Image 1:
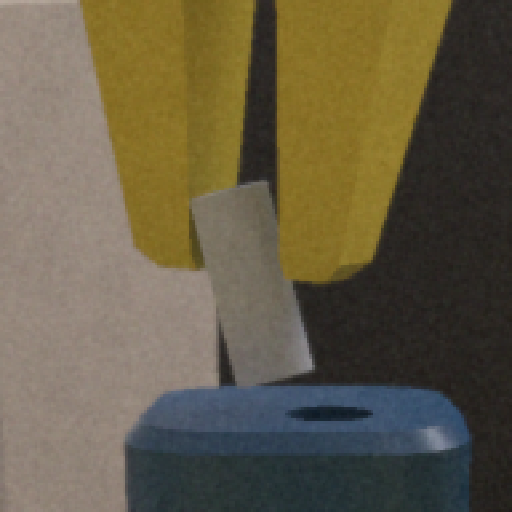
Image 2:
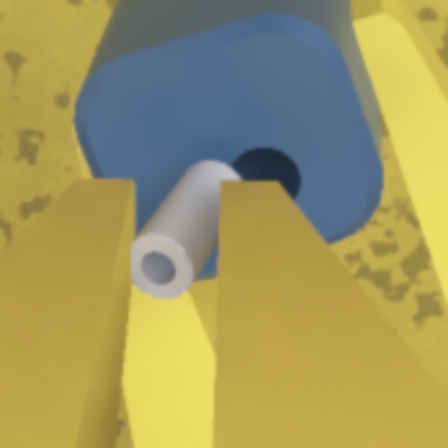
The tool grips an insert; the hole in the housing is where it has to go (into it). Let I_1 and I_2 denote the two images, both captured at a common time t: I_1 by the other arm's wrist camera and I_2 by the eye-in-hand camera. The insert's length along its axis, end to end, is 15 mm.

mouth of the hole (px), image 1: (329, 413)
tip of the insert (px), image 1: (275, 377)
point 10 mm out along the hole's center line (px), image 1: (329, 286)
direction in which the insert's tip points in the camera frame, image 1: [0.24, 0.96, 0.16]
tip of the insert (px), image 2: (213, 191)
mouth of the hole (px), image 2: (264, 180)
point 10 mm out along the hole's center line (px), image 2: (259, 229)
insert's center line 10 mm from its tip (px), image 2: (178, 240)
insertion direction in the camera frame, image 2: [0.03, -0.39, 0.92]
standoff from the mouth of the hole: 3 mm
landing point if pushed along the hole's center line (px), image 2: (216, 179)
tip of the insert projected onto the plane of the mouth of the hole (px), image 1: (275, 410)
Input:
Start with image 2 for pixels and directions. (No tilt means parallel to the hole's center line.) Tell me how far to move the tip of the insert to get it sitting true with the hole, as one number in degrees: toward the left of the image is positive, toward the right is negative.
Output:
14°
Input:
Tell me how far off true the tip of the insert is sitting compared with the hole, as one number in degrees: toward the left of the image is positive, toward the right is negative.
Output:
-14°
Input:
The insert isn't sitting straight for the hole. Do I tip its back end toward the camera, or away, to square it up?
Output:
Toward
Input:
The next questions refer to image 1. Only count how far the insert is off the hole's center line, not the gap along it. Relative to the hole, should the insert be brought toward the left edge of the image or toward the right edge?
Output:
It should be brought toward the right edge.
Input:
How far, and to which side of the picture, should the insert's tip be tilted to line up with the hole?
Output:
14° to the left
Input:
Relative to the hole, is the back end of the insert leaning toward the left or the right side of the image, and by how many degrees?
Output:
Toward the left side, 14 degrees
